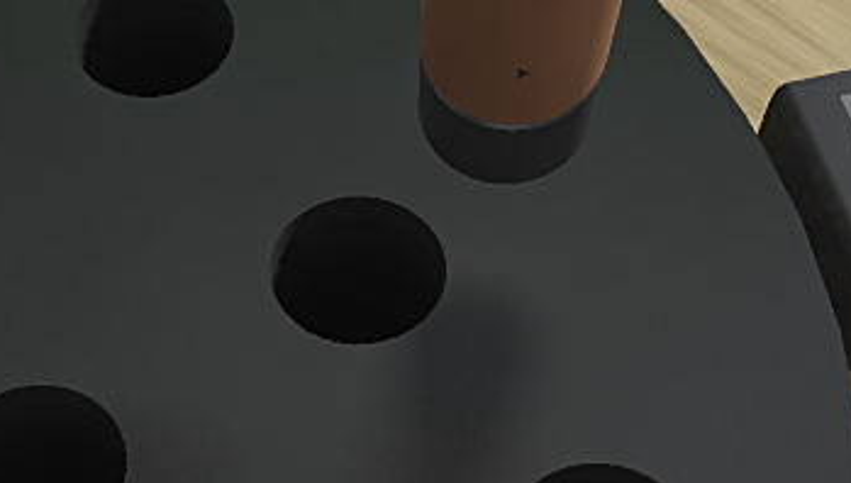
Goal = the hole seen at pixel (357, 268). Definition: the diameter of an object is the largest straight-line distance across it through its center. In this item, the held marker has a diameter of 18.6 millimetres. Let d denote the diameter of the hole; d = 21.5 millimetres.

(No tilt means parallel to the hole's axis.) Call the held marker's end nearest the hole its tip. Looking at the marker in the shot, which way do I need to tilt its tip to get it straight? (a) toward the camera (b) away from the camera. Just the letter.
a
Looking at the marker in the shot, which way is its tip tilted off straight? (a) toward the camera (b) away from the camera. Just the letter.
b
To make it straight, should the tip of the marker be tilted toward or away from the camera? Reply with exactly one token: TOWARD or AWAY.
TOWARD
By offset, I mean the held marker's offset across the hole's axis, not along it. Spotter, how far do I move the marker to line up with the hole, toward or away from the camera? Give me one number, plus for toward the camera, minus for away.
+6.2 mm
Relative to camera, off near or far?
Far
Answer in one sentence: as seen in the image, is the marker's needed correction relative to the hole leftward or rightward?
Its needed correction is leftward.
